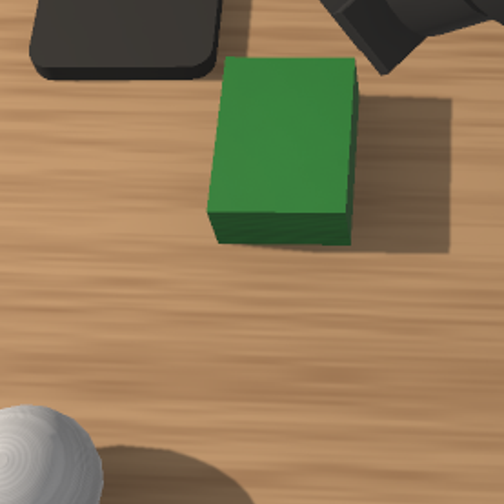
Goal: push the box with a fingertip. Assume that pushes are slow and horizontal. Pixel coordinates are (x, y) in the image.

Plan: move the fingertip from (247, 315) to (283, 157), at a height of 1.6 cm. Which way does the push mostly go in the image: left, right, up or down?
up

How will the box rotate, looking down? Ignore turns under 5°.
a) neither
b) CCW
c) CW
a
